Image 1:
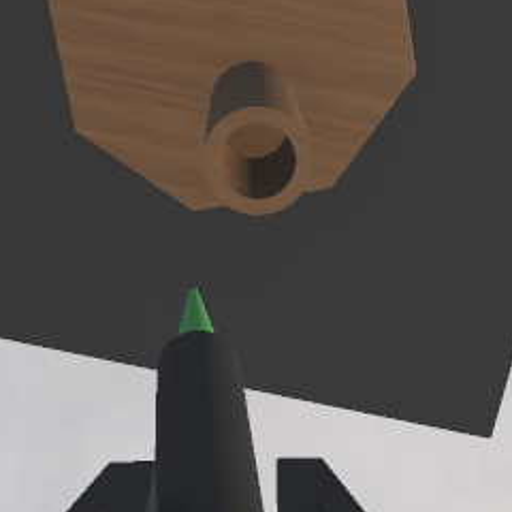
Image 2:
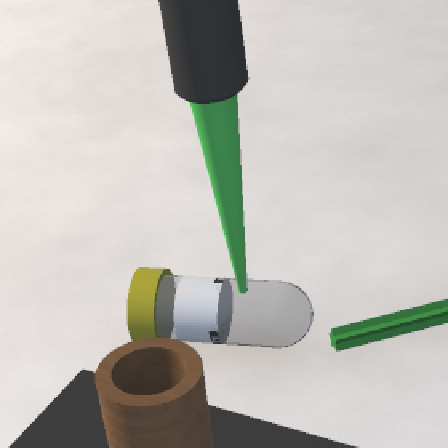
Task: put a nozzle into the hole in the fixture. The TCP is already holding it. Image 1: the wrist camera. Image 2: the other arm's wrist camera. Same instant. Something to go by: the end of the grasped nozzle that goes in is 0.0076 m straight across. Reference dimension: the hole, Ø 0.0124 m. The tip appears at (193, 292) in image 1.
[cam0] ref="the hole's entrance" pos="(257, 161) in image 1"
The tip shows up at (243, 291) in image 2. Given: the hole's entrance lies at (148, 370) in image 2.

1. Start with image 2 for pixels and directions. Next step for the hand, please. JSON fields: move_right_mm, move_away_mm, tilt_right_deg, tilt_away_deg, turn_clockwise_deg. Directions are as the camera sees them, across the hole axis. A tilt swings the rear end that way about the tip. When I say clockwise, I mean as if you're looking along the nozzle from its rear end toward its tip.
{"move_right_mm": -17.4, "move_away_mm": -16.0, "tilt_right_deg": 3, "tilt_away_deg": -1, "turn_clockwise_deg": 0}
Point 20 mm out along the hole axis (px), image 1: (259, 186)
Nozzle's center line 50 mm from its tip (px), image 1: (200, 401)
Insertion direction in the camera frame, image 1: [-0.03, -0.26, 0.97]
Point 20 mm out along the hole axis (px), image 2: (131, 267)
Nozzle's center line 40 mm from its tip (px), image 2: (209, 70)
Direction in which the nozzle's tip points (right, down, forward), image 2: [0.16, 0.77, 0.62]
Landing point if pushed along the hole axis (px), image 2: (244, 300)
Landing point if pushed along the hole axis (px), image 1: (193, 288)
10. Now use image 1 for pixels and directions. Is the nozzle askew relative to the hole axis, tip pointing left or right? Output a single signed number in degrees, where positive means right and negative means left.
-3.0
